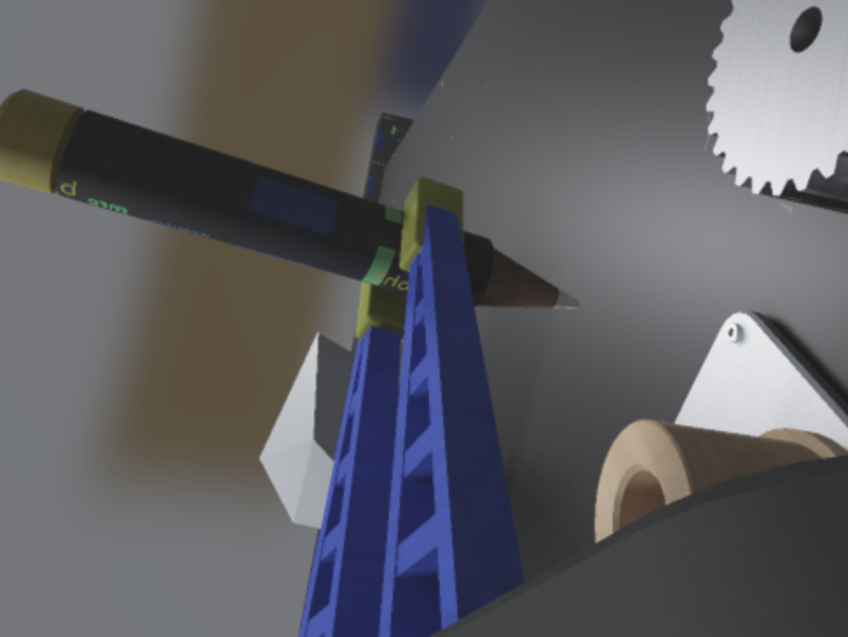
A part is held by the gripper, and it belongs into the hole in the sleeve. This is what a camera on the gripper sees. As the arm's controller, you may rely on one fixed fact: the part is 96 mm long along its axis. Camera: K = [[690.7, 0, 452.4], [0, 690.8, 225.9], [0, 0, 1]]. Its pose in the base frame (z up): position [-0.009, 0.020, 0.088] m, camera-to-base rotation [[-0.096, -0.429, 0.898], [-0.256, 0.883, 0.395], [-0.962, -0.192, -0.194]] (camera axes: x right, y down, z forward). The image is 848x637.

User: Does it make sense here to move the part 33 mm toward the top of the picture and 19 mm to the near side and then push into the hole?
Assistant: Not yet. That move goes the wrong way. Swing the part's tail end 5° toward the bottom of the picture and 8° to the far side, pivoting on its leading end. Shift the part 33 mm toward the bottom of the picture and 19 mm to the near side. Then push it straight in.

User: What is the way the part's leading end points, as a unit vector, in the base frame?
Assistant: [0.06, 0.15, -0.99]

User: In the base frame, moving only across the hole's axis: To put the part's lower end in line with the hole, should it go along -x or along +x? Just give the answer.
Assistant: -x

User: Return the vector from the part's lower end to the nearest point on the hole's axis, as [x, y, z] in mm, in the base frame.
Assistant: [-35.1, 15.2, 0.0]

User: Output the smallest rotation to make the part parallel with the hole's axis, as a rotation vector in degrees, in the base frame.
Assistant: [-8, 3, 0]

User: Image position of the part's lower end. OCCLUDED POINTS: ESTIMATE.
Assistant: x=577, y=305

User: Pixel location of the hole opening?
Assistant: x=638, y=522

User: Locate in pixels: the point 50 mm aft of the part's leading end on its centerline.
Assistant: x=314, y=225

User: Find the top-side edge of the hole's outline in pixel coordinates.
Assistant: x=642, y=470

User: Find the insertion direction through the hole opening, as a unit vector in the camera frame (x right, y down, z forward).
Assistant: [0.96, 0.19, 0.19]

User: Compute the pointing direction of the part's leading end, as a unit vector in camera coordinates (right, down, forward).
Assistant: [0.91, 0.29, 0.30]

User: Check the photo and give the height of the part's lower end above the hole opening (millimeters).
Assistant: 5 mm

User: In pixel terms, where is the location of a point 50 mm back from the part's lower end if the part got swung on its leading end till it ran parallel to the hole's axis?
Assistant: x=304, y=255

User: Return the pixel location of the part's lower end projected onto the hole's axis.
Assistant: x=605, y=518

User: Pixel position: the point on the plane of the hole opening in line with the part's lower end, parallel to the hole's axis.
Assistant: x=604, y=309
